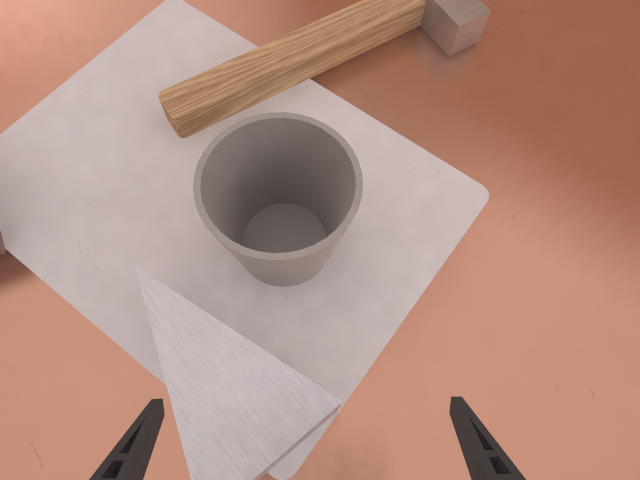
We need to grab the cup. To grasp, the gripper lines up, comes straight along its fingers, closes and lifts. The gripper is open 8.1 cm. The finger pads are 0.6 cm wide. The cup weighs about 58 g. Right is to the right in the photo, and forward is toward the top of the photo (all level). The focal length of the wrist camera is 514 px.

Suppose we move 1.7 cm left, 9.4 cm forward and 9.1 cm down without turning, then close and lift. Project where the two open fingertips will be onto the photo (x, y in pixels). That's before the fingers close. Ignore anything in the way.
[198, 234] and [355, 234]

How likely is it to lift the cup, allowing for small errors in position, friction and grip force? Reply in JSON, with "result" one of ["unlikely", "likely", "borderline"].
{"result": "likely"}
